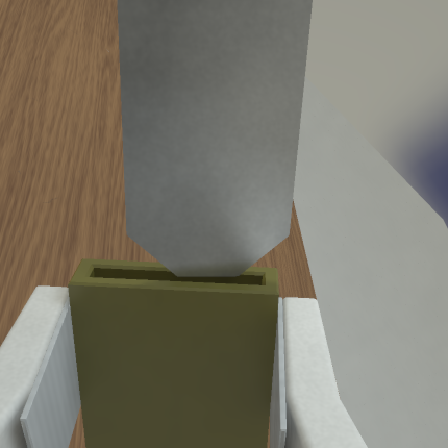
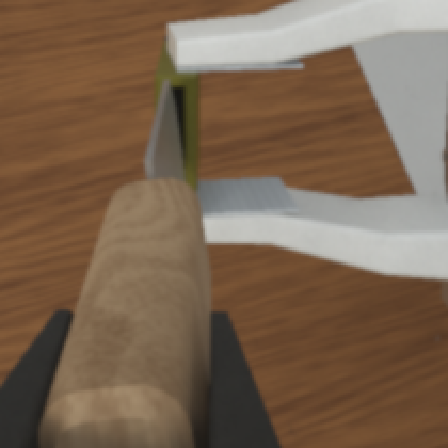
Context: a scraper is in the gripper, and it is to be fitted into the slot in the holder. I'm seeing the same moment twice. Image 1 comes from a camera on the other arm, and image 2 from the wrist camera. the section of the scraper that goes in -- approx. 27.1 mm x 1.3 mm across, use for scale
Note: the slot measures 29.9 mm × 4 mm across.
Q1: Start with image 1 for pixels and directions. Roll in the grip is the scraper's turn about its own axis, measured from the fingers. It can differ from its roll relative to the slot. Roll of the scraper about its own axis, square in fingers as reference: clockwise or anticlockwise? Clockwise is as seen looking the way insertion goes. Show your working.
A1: Across its tip, its midline runs from [177, 275] to [237, 275]
Square in the fingers, that would run from [177, 273] to [238, 277]
So it's rolled about 8° anticlockwise
Answer: anticlockwise
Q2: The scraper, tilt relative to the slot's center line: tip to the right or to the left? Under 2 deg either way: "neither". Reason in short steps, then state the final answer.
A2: Tip at [207, 275]
30 mm back along its center line: [213, 99]
If it were straight, that would be at [210, 99]
The difference has a component of 2.9 px to the right
At about 6.67 px/mm, that's 2.9 / 6.67 = 0.4 mm
Its tail end leans asin(0.4 / 30) = 1° that way, so its tip points to the left
Answer: neither
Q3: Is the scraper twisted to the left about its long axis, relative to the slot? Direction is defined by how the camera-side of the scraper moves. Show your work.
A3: Across its tip, its midline runs from [177, 275] to [237, 275]
Matched to the slot, that would run from [177, 273] to [238, 277]
So it's rolled about 8° to the right
Answer: no
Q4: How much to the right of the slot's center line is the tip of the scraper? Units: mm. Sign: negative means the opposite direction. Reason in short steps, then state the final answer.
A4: Tip at [207, 275], slot at [177, 274]
Gap along the axis ≈ 0.2 mm
Pushed straight in, it lands at [207, 276]
Its miss has a component of 30.8 px to the right
Scale that way ≈ 5.78 px/mm
Offset = 30.8 / 5.78 = 5.3 mm
Answer: 5.3
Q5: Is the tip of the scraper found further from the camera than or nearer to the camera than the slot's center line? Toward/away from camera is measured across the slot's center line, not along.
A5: nearer
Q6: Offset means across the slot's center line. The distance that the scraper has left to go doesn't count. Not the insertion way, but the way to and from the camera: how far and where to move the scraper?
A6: 0.8 mm farther from the camera
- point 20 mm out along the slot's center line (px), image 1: [175, 162]
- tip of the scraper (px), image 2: [177, 127]
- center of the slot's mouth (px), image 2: [175, 149]
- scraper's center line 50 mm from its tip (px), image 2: [164, 213]
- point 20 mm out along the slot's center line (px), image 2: [171, 182]
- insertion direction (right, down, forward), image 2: [0.01, -0.20, 0.98]
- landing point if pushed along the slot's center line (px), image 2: [177, 127]
